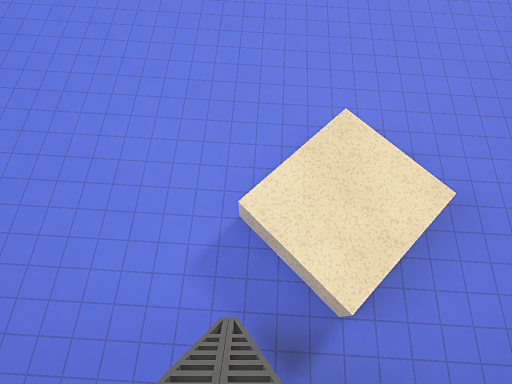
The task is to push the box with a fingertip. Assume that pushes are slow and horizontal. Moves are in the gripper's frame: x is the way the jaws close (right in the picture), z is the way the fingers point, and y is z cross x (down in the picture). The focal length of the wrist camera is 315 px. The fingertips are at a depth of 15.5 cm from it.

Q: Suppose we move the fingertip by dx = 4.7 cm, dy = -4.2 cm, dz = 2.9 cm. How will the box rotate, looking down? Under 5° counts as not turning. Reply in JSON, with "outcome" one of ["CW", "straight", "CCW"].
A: {"outcome": "straight"}
